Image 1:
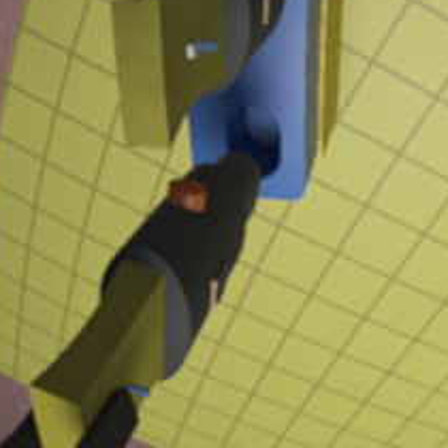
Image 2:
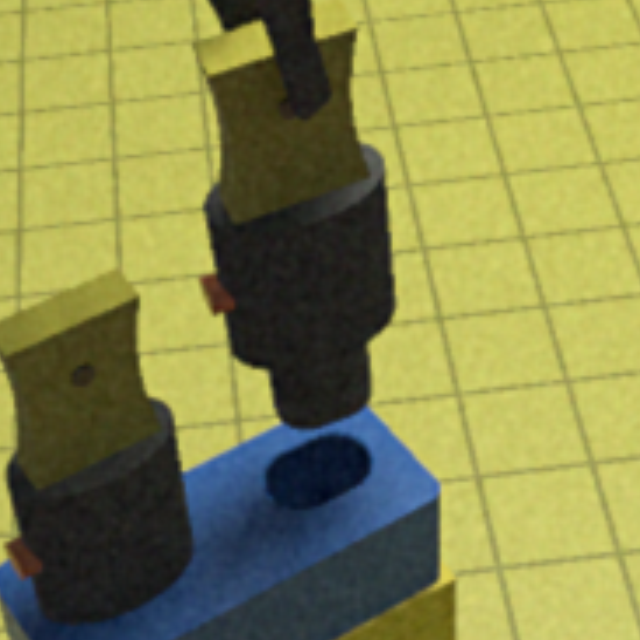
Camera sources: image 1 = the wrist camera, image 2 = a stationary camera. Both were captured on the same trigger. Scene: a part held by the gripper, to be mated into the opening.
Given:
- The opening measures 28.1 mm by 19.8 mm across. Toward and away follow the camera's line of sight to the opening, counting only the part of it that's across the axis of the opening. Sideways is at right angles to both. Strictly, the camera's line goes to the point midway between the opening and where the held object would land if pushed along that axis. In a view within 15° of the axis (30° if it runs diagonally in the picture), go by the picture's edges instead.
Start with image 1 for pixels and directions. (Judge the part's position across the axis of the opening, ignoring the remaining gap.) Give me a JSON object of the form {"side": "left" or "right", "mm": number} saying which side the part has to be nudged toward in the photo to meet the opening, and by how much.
{"side": "left", "mm": 1.5}
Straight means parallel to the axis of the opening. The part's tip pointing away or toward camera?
away
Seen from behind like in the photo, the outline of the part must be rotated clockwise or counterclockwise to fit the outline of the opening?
counterclockwise
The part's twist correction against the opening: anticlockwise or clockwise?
The twist correction is anticlockwise.
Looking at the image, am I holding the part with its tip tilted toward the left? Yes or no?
No
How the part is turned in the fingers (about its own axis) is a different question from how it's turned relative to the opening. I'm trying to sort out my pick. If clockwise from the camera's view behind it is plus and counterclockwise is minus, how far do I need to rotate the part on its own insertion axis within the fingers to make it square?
-21°
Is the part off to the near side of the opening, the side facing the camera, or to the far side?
far
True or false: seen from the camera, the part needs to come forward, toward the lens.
True
